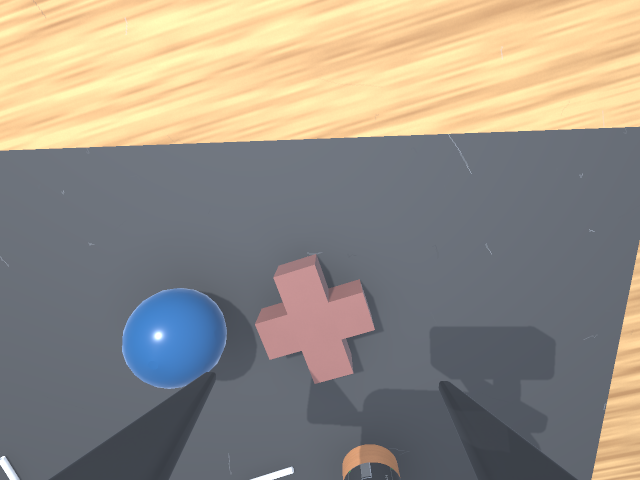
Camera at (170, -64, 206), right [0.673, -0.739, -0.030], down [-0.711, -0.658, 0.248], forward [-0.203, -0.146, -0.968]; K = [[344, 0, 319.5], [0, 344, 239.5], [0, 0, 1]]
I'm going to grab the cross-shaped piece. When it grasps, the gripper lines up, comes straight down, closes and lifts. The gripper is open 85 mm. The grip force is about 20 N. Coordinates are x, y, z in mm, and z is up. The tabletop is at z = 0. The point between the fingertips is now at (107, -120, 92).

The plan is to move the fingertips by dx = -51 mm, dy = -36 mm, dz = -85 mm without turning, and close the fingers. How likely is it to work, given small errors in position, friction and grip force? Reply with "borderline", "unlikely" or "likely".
unlikely

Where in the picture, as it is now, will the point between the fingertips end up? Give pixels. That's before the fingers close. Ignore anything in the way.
(315, 379)

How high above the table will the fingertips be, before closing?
8 mm

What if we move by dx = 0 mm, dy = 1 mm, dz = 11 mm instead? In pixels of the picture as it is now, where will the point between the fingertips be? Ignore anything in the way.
(323, 398)

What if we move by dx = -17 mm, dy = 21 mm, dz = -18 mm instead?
(264, 349)
